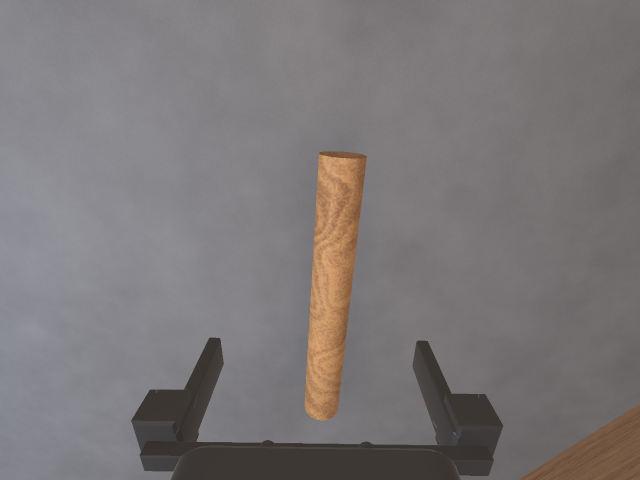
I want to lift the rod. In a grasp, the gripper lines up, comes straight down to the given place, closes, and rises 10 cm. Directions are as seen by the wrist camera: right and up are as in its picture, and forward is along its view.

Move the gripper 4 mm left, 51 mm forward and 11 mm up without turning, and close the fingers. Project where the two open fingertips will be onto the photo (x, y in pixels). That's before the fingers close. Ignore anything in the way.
[240, 307] and [385, 309]

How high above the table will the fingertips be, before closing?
14 mm

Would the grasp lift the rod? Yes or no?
Yes

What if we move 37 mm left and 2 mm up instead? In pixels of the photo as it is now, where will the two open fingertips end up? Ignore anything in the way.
[153, 346] and [343, 349]

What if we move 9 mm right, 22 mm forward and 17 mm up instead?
[248, 308] and [417, 310]
